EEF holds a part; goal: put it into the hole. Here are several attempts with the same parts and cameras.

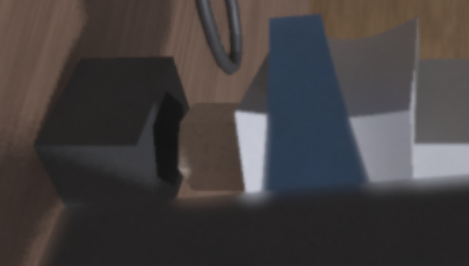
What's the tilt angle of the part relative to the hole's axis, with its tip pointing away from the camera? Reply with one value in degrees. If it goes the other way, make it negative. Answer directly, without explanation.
0

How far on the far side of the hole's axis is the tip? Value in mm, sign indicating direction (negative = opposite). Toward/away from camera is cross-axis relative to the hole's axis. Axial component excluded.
-1.4

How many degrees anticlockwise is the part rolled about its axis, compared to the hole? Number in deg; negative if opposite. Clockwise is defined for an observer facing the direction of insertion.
-18

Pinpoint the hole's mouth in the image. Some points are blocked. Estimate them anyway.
[170, 139]

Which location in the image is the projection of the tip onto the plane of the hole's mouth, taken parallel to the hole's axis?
[167, 146]

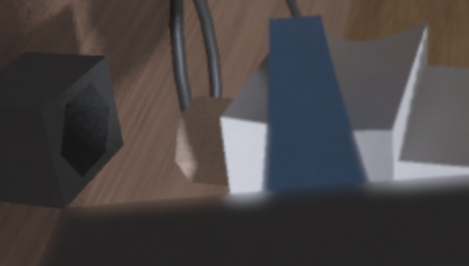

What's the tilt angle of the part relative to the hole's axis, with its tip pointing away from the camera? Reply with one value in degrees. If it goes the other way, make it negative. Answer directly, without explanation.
0

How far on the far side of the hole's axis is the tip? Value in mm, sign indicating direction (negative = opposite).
0.0

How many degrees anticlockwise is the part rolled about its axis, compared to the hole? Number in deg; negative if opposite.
0

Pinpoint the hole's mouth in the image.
[86, 129]

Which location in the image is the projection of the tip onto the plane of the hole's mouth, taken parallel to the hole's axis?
[86, 129]

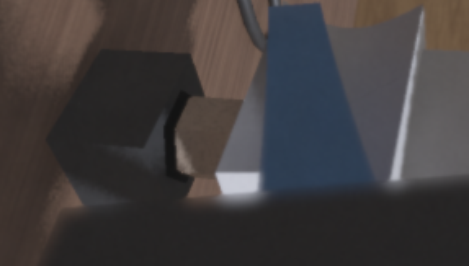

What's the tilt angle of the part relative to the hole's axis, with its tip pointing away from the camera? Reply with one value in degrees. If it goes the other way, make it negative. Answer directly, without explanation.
0

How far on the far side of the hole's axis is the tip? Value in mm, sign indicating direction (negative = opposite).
0.0

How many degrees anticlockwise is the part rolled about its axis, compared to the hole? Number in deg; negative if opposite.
0

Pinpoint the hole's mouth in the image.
[183, 137]

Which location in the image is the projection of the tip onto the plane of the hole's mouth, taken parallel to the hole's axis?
[183, 136]

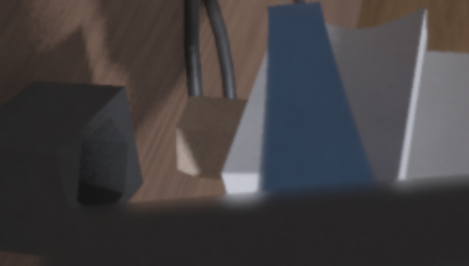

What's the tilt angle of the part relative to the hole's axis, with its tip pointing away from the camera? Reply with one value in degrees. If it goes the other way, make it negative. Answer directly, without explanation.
-1

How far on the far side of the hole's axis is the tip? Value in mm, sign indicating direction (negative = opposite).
+11.2

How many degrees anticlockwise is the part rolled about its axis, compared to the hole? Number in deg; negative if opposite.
+19

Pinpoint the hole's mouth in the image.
[104, 170]

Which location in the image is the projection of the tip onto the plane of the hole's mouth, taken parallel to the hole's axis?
[138, 132]

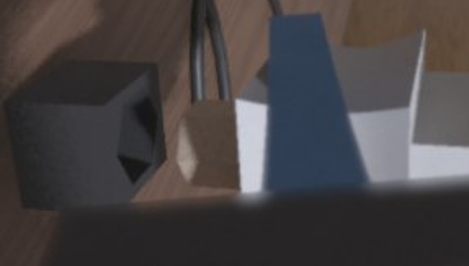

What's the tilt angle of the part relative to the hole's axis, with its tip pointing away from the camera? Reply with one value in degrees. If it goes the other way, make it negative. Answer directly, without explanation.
0

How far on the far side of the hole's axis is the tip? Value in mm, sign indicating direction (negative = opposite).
+0.5

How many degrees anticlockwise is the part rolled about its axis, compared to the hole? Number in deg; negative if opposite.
0

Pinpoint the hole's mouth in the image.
[138, 135]

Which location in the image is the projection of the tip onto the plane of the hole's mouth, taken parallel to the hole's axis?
[139, 139]

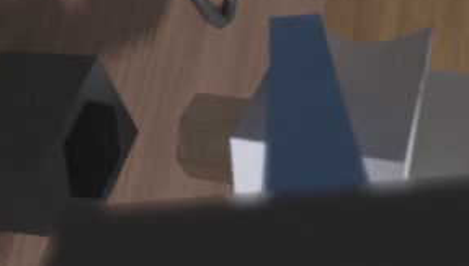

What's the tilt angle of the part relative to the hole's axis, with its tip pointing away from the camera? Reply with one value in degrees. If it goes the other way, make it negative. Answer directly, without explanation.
-4

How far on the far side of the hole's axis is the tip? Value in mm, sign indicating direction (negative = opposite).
+16.2

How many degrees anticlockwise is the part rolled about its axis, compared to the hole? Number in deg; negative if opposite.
-17

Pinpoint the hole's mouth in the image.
[93, 149]

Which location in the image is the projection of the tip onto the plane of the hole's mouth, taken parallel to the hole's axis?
[141, 130]
